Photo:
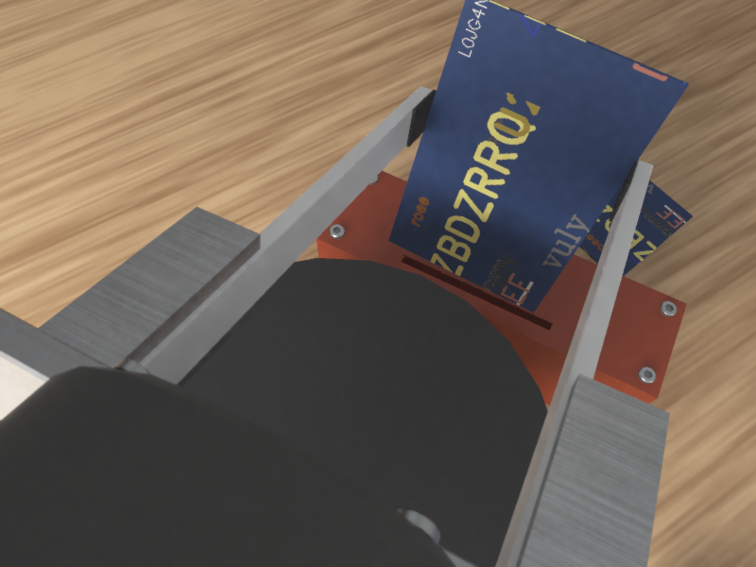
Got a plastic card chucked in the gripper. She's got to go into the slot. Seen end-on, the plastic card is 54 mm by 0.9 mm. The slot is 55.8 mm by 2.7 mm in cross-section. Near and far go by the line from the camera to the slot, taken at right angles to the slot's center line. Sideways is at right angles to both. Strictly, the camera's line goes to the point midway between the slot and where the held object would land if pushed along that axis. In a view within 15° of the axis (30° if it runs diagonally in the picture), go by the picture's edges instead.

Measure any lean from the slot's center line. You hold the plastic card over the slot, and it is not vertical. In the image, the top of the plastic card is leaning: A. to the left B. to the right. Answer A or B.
B
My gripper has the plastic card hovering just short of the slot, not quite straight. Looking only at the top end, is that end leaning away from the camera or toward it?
Away from the camera.
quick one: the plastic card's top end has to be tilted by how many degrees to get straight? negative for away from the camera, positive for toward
+16.5°
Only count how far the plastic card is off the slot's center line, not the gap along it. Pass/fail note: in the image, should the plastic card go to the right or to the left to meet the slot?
To the right
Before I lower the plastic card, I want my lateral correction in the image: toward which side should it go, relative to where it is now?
The right.
